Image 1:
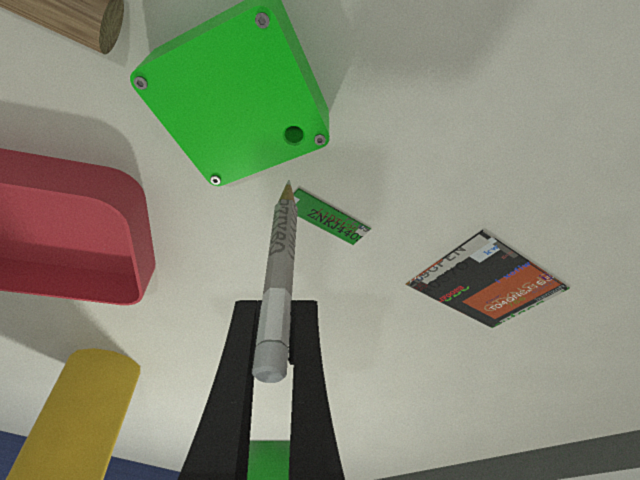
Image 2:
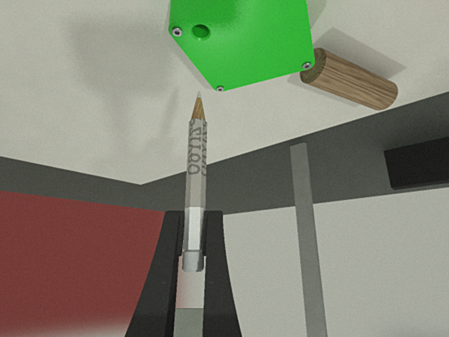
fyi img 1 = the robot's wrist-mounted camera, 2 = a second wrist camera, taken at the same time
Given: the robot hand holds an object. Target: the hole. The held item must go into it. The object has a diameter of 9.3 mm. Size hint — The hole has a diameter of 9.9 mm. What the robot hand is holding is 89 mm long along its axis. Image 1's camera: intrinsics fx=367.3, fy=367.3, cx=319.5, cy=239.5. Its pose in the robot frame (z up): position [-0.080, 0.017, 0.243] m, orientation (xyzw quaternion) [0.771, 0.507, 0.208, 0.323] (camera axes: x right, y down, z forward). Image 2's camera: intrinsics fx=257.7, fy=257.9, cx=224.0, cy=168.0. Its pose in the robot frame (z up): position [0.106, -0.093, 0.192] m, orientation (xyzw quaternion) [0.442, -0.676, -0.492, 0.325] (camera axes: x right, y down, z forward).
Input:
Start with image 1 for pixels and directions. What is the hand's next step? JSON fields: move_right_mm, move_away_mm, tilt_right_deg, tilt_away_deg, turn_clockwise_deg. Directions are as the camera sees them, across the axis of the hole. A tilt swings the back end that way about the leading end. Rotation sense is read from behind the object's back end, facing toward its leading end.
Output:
{"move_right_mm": 0.0, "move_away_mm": 0.1, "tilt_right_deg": 0, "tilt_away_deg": 0, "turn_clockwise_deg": 0}
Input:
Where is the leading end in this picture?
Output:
(289, 180)
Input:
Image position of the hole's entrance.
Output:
(294, 135)
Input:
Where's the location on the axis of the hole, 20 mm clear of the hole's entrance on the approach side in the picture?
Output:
(291, 156)
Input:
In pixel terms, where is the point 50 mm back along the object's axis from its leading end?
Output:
(280, 266)
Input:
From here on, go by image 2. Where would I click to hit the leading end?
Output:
(199, 91)
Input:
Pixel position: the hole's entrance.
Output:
(200, 32)
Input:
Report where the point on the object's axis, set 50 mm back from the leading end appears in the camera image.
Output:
(196, 182)
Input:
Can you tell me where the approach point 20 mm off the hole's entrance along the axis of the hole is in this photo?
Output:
(199, 61)
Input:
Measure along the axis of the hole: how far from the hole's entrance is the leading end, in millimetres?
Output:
39.3 mm
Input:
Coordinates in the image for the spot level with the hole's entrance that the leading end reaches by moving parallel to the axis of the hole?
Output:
(200, 33)
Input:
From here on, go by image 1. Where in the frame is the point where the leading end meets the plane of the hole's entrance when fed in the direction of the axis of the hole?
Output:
(293, 135)
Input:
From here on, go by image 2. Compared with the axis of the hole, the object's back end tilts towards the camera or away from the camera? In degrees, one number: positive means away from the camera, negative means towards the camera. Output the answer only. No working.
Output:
0
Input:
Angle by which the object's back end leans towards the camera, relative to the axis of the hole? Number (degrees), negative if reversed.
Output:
0
